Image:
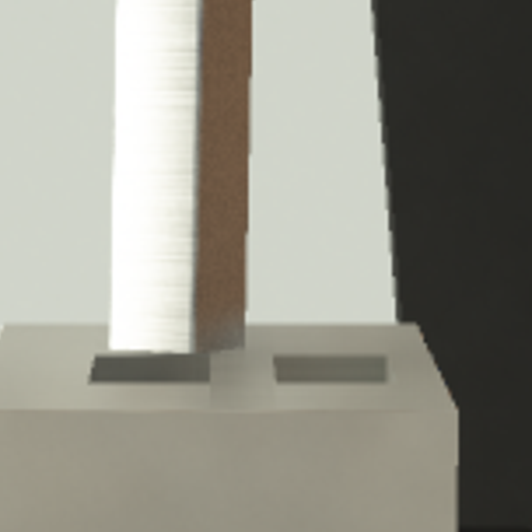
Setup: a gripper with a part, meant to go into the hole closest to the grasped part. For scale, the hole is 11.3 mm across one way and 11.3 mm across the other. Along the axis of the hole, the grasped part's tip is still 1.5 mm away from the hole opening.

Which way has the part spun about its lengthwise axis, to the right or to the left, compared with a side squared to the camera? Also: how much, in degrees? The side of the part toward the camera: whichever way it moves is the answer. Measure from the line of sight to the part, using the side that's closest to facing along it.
32° left
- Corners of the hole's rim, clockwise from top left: x=95, y=354, x=209, y=354, x=209, y=382, x=88, y=382

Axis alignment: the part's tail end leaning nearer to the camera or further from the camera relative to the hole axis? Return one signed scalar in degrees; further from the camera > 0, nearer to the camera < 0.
8

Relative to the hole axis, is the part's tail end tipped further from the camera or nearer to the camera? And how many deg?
8° further
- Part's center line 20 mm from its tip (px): x=182, y=141
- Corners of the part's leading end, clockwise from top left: x=106, y=347, x=161, y=340, x=247, y=347, x=195, y=354
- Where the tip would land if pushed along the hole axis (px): x=177, y=361

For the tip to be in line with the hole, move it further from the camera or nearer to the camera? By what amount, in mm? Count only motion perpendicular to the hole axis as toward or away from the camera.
2.6 mm nearer

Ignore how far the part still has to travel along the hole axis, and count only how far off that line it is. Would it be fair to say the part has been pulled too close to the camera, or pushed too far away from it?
pushed
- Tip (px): x=177, y=347

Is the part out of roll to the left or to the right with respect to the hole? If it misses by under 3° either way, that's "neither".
Left

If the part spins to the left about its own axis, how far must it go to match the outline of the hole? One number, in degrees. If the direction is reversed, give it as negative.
-31
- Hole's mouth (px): x=150, y=368
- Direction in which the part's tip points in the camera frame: [-0.02, 1.00, 0.01]
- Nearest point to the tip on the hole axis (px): x=150, y=353
